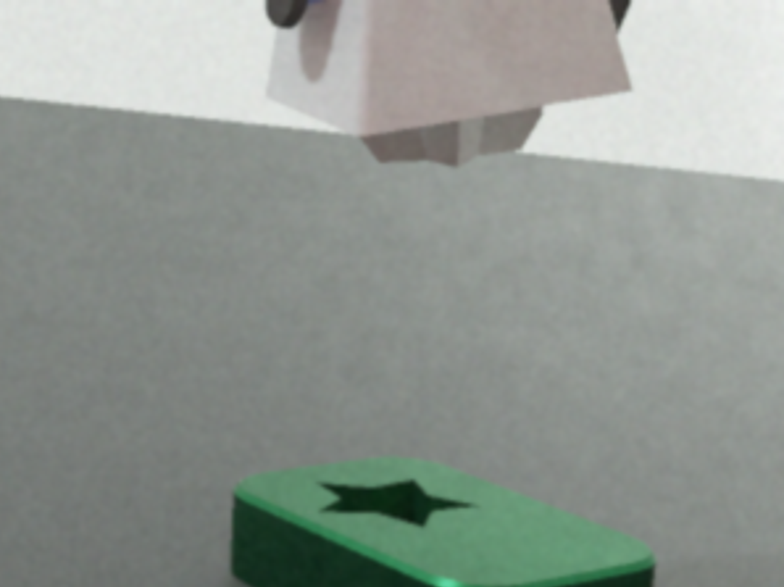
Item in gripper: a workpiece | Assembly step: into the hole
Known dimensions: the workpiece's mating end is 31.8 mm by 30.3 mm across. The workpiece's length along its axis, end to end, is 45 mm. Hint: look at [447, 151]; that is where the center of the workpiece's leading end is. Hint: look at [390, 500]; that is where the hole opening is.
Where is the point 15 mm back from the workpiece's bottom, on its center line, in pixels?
[442, 59]
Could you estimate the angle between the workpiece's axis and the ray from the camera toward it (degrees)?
78
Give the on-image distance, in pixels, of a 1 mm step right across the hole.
5.4
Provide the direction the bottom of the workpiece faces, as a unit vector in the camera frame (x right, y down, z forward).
[0.07, 0.87, 0.49]
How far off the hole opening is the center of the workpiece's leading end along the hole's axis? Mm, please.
63.7 mm
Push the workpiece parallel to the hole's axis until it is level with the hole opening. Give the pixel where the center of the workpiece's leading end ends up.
[418, 512]
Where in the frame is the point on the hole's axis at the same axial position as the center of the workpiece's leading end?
[416, 144]
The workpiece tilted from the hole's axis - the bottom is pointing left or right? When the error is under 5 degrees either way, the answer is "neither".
right
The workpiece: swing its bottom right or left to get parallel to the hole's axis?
left
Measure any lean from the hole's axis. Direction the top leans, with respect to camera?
Toward the camera.
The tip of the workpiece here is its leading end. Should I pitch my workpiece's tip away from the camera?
No.
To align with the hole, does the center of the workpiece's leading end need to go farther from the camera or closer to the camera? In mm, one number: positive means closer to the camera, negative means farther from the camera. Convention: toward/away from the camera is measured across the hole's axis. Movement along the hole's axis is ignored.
-6.2
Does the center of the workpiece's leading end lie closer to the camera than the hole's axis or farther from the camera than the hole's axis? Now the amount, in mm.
6.2 mm closer
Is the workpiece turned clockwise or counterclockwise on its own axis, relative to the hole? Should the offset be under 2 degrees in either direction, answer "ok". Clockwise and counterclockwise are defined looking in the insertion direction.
clockwise
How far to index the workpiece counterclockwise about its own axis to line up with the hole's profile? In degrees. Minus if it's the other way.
15
